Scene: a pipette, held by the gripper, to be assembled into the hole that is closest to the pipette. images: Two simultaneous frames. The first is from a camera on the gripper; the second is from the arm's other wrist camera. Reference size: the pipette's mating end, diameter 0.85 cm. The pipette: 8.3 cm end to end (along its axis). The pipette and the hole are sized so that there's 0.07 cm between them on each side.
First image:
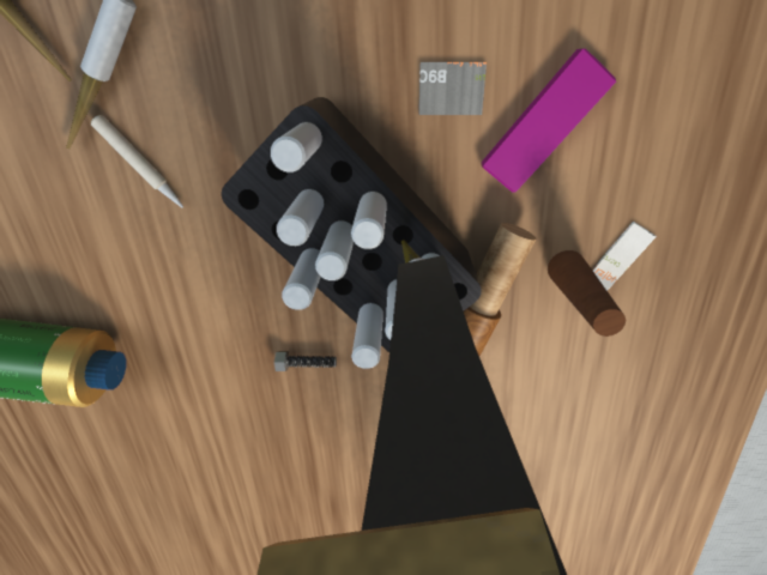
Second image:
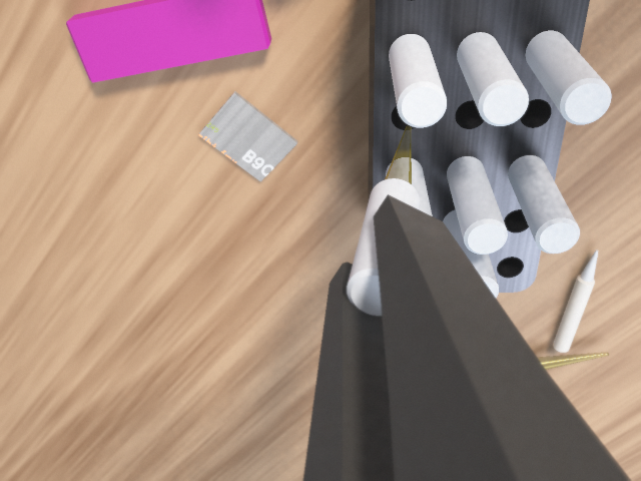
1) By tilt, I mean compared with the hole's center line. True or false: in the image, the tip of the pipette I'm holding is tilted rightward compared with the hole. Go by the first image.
False
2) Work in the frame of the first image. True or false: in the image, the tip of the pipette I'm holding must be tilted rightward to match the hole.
True
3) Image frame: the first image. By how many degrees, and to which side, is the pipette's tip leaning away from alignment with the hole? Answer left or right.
7 degrees, left
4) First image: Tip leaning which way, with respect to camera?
Away from the camera.
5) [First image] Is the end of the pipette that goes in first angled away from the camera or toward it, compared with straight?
away
